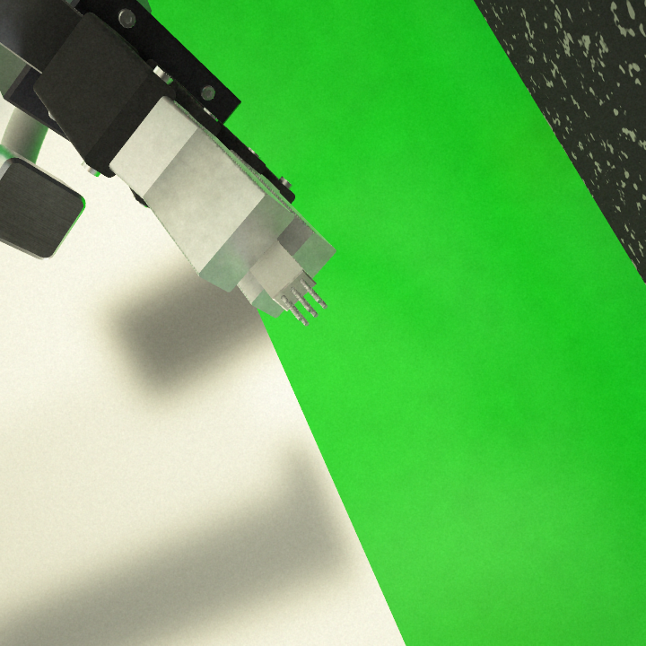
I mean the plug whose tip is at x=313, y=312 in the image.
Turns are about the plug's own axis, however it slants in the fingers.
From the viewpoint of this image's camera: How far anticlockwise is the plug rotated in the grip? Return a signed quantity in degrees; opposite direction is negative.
-7
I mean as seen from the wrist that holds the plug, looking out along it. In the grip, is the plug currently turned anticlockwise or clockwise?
anticlockwise
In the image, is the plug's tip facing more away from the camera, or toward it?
toward
